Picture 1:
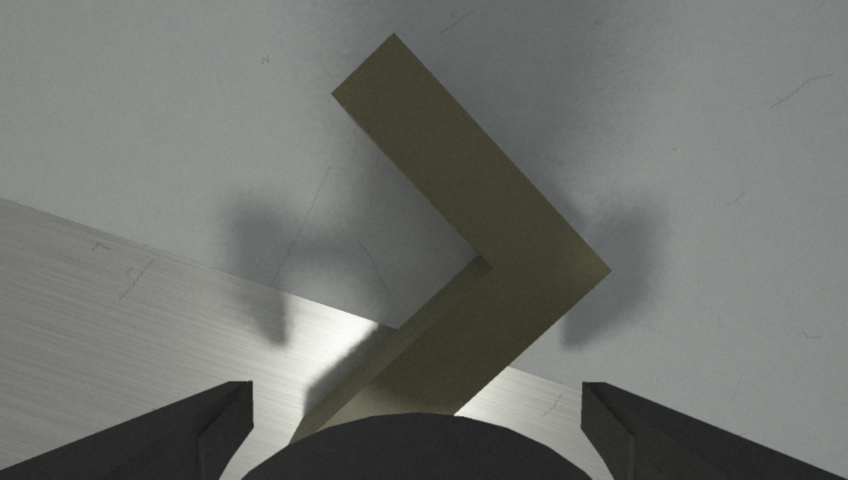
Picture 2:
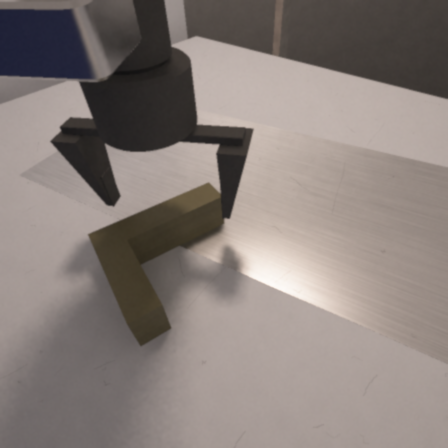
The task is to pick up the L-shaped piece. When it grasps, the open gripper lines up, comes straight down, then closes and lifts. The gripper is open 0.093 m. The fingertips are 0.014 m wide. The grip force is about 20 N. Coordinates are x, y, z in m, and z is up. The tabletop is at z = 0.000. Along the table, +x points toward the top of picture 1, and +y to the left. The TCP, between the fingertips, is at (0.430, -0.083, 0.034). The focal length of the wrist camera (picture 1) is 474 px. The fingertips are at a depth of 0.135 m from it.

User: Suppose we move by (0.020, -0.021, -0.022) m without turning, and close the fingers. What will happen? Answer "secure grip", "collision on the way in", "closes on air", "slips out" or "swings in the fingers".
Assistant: secure grip
